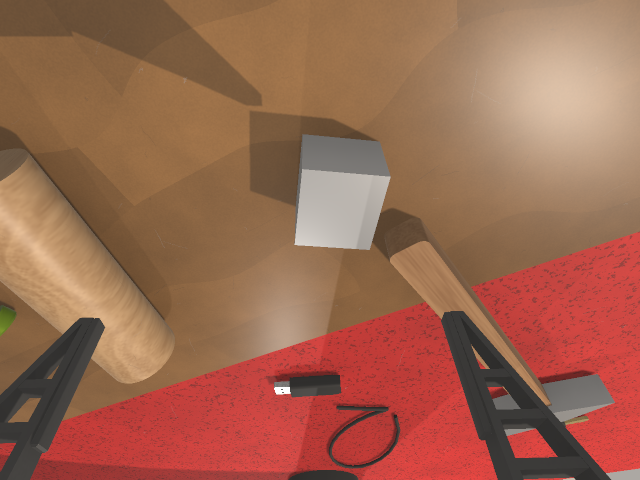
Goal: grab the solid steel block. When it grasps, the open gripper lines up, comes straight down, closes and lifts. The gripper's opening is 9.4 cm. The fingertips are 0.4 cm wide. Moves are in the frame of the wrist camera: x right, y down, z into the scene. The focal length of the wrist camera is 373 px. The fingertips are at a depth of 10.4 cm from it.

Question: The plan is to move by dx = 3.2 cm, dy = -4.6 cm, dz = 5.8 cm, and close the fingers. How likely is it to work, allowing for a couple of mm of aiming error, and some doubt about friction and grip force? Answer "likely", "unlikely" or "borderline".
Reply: likely

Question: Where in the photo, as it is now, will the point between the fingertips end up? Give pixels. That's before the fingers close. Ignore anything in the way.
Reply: (364, 185)

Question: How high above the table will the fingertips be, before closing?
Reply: 0.6 cm
